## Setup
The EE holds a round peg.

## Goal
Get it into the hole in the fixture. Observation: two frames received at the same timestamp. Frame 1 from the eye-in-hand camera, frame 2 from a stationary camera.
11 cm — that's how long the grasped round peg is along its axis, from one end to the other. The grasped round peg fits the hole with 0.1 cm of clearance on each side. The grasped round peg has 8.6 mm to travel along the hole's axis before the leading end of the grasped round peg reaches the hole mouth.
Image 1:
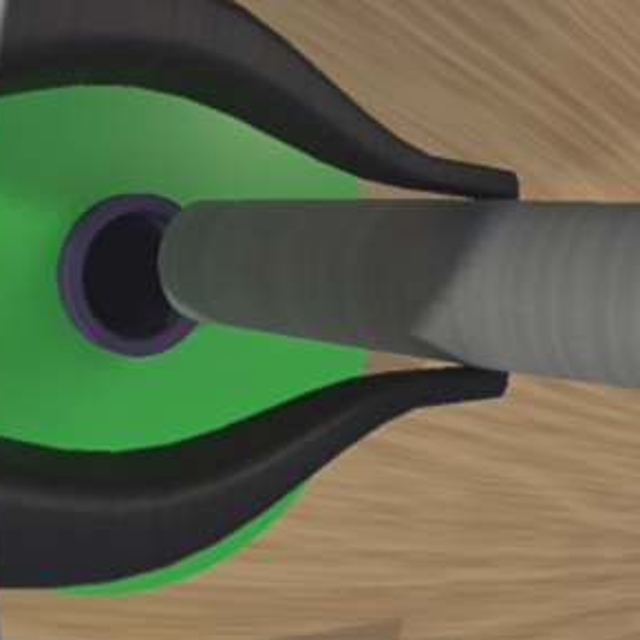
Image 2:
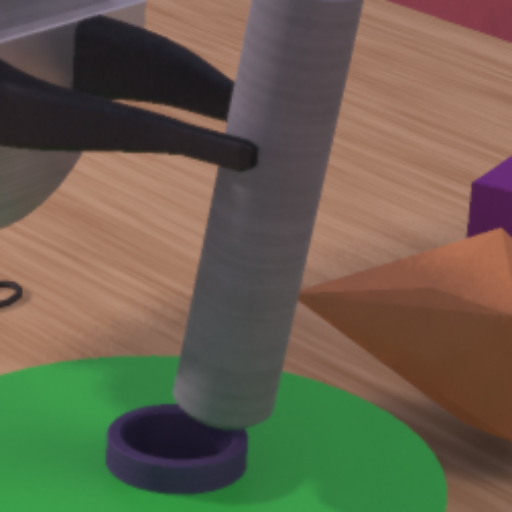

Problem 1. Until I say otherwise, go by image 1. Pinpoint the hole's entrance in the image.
[142, 275]
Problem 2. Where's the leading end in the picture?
[202, 260]
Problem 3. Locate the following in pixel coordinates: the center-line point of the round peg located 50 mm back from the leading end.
[387, 275]
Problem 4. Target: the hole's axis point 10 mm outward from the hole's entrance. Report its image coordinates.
[161, 278]
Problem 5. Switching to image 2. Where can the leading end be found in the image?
[222, 406]
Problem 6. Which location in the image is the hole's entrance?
[178, 433]
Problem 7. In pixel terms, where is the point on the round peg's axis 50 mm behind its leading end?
[261, 217]
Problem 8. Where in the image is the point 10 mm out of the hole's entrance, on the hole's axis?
[180, 394]
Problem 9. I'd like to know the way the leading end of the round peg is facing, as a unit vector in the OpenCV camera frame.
[-0.21, 0.91, 0.36]
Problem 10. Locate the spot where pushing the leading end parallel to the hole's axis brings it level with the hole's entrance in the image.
[219, 439]
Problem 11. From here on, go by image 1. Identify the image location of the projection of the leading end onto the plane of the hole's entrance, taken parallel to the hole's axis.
[184, 258]
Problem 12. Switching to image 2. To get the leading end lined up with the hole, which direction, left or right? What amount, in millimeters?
left, 10.0 mm
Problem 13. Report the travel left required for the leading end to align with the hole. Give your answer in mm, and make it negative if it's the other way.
10.0
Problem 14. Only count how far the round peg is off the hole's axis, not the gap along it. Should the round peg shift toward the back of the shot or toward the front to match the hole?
Toward the back
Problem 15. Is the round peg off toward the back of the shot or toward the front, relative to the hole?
Toward the front
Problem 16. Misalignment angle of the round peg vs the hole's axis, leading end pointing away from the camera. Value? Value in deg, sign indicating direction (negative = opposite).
5
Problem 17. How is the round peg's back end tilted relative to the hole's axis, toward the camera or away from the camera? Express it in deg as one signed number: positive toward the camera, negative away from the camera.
5
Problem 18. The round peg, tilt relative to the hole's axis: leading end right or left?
left
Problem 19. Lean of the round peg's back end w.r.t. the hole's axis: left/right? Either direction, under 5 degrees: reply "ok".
right
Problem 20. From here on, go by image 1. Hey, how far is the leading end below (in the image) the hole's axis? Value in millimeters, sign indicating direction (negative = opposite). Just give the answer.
-4.4
